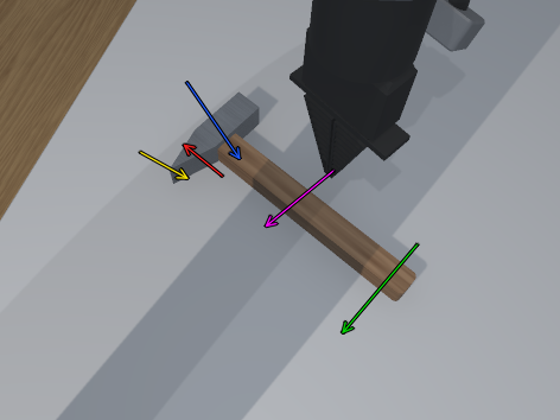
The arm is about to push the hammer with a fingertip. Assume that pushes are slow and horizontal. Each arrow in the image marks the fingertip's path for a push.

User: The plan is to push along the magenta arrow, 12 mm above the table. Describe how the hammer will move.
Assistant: It slides, and turns clockwise by about 30° (seen from above).
